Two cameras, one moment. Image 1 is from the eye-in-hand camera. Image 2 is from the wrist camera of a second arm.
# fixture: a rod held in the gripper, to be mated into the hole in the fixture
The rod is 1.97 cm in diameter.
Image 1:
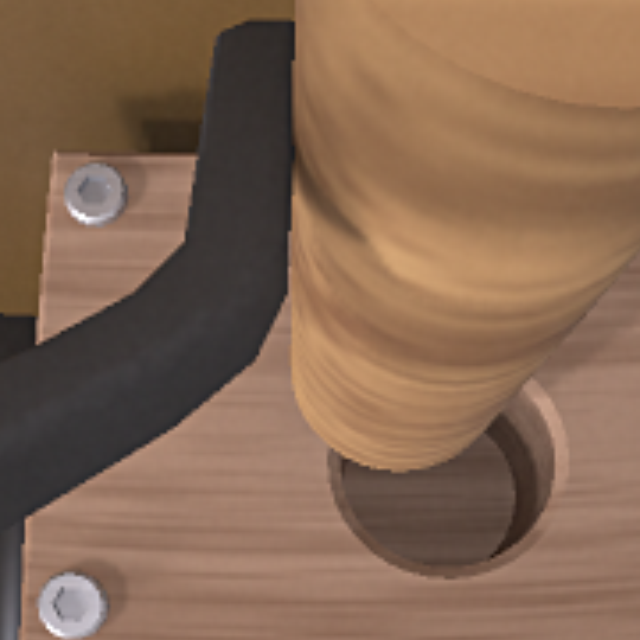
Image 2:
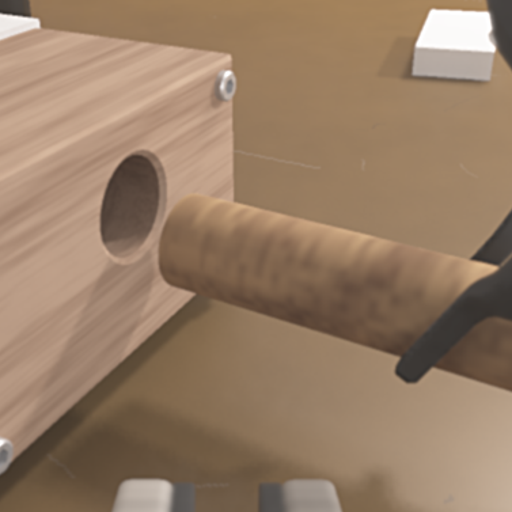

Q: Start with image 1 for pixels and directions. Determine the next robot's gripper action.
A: Tilt the rod's rear end 2° left, pivoting on its leading end. Shift the rod 5.2 mm right and 7.7 mm toward the bottom of the picture. Then guide it straight in.
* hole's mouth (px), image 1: (449, 460)
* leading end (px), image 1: (398, 365)
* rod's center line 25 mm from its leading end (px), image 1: (427, 291)
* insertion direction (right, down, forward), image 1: [-0.02, 0.49, 0.87]
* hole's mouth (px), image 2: (135, 207)
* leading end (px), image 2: (186, 240)
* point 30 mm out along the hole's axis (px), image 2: (269, 240)
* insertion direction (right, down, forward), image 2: [-0.87, -0.24, 0.42]
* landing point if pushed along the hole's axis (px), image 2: (152, 231)
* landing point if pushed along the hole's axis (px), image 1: (394, 383)

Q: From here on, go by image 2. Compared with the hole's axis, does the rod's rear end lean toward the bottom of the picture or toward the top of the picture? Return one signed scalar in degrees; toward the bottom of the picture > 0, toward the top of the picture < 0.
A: 1
